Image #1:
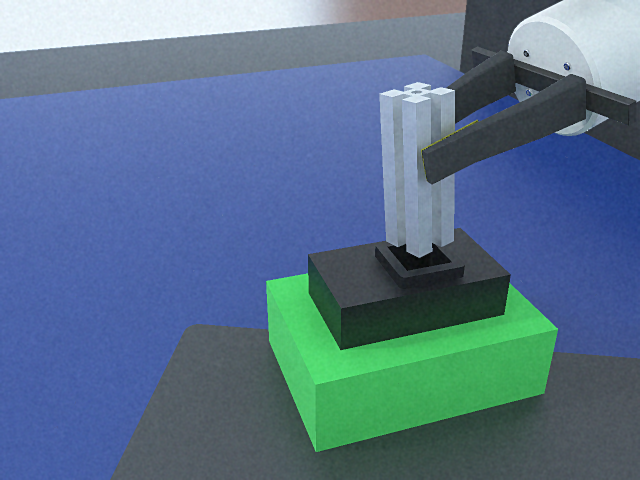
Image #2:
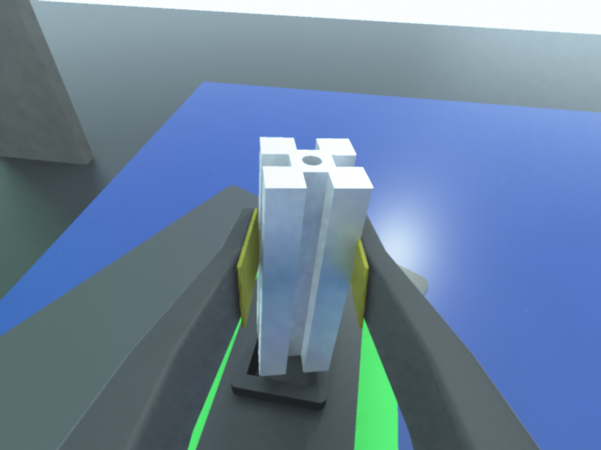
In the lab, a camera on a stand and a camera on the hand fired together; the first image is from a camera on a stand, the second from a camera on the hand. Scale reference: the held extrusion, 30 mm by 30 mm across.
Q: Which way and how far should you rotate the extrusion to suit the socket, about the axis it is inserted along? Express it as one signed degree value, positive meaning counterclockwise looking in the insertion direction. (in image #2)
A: -18°
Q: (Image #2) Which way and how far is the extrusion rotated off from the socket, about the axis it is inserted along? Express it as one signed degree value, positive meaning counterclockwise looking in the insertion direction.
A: +18°
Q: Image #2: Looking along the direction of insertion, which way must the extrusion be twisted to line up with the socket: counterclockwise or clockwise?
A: clockwise
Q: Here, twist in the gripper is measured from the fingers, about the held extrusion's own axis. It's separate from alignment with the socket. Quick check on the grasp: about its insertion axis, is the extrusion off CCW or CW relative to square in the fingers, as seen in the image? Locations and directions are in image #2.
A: CCW
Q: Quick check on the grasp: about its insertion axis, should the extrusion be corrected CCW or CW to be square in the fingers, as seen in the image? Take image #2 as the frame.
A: CW
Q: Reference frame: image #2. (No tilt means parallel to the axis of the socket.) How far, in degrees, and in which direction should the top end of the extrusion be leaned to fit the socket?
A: 4° to the left
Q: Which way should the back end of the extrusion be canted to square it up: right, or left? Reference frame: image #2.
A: It should be canted left.
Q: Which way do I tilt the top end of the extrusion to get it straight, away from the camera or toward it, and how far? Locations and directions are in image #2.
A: Toward the camera, 3 degrees
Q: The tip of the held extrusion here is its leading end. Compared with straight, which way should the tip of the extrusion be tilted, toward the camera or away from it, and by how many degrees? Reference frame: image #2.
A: Away from the camera, 3°
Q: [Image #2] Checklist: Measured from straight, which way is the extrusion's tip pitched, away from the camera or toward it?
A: The tip is pitched 3° toward the camera.
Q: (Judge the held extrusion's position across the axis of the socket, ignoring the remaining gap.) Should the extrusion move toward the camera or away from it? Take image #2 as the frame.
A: away
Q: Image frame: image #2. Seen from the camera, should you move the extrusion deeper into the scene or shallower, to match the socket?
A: Deeper
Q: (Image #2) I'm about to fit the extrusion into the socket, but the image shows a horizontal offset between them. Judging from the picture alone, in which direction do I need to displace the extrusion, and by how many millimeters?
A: Left, 2.0 mm.
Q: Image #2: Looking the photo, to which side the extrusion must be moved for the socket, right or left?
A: Left
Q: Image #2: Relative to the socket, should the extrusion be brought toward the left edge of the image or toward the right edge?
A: It should be brought toward the left edge.
